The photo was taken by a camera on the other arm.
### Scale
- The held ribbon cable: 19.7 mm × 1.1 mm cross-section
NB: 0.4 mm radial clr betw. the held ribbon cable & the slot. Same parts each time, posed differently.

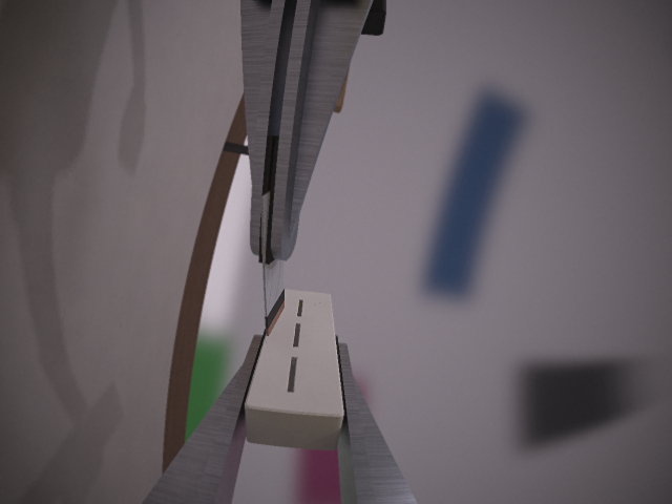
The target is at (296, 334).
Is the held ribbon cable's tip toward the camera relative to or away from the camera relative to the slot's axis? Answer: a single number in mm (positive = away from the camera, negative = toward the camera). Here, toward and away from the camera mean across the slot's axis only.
4

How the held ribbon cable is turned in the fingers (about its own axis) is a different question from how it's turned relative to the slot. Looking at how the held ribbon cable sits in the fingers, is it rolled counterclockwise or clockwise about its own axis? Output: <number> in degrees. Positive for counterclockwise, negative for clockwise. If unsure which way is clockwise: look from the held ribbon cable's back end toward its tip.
0

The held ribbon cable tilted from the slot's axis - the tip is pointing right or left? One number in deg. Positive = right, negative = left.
4

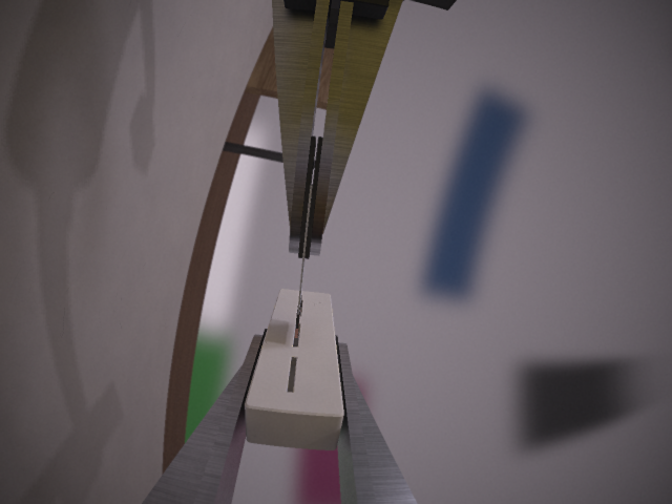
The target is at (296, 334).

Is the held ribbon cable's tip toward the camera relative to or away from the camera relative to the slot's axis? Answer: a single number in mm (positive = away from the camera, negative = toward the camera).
0

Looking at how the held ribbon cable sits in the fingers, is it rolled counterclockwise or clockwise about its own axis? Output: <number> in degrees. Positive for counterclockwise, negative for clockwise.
0

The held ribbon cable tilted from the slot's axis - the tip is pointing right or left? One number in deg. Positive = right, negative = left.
0

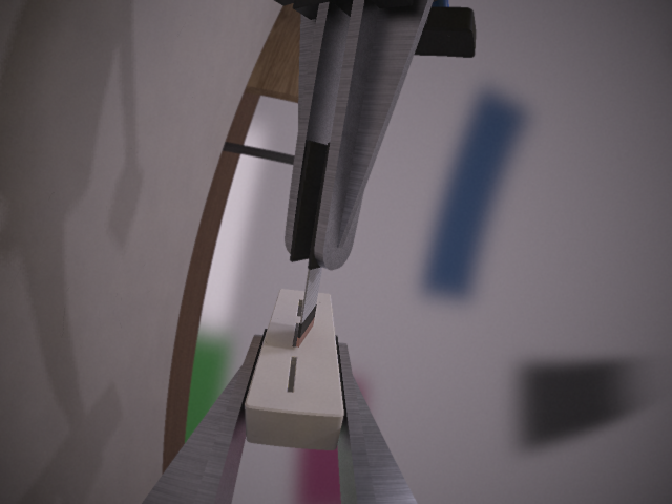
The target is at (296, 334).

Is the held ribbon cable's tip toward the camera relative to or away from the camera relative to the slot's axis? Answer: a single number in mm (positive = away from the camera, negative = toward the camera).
-3

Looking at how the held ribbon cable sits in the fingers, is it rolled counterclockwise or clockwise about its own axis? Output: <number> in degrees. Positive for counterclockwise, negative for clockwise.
23

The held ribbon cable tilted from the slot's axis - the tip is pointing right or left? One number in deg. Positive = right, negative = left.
-3

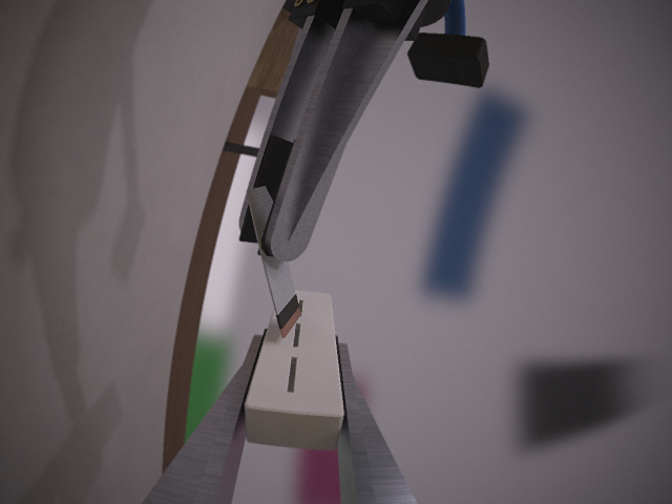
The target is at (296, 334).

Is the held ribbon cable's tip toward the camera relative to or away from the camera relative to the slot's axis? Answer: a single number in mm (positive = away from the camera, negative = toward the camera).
0

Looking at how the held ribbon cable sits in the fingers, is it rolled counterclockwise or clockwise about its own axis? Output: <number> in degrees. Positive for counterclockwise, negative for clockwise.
33

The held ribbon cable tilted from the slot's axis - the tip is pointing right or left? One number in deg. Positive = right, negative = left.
17

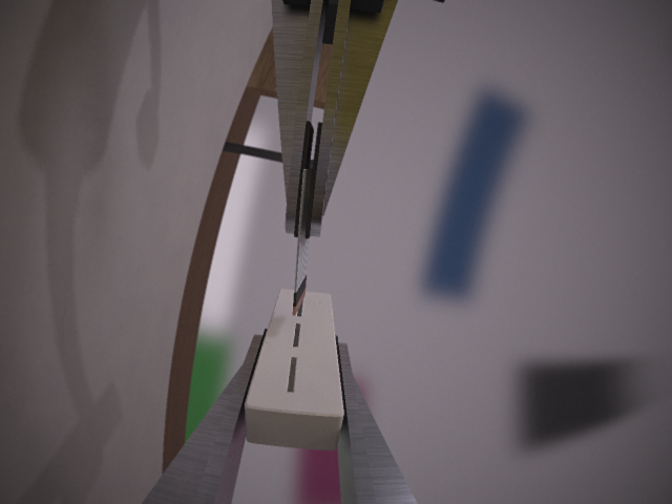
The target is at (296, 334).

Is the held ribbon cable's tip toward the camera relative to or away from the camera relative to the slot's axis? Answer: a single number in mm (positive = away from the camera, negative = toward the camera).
8

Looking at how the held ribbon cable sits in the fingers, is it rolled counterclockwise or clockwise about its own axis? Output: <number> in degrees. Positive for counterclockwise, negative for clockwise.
-6

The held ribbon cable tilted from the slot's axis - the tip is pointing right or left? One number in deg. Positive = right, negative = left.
1

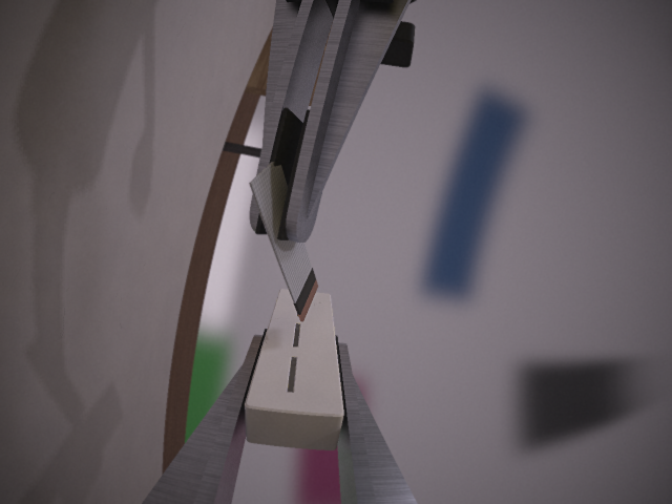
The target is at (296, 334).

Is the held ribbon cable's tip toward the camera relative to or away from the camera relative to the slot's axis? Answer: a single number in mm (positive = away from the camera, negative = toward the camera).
0

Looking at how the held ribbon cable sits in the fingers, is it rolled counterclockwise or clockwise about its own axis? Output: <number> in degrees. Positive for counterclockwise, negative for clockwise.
5

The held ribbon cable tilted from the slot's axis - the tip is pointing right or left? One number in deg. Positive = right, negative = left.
19

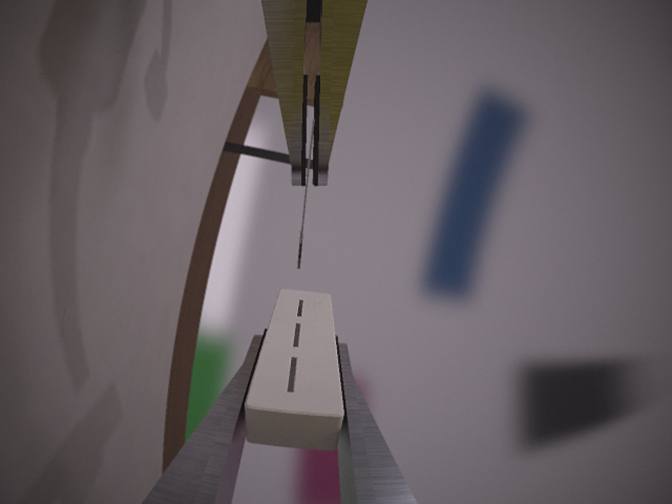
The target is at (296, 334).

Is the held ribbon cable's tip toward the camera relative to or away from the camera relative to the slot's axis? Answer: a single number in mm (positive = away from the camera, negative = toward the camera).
12

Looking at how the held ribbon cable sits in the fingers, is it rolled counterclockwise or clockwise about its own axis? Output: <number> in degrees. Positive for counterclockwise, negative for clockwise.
-1

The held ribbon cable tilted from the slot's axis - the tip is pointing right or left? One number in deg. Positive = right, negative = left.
0

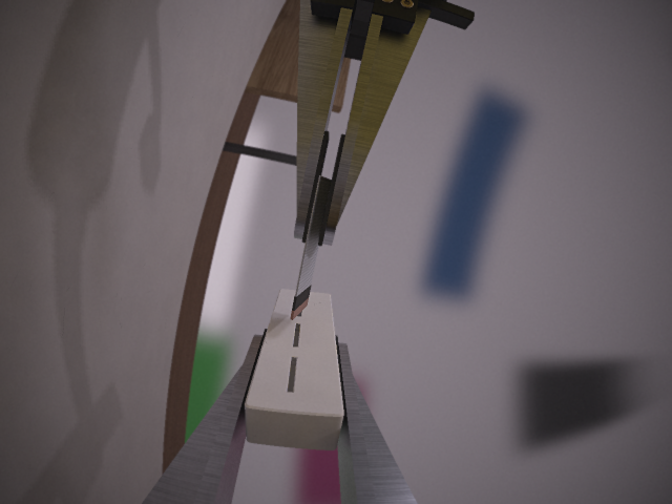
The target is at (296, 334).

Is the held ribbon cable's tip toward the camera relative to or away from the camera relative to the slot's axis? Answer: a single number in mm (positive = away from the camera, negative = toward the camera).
7

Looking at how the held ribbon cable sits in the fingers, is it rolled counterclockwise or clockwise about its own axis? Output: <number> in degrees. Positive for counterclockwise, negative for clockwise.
-13

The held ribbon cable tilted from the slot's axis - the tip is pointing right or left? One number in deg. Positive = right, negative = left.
-5
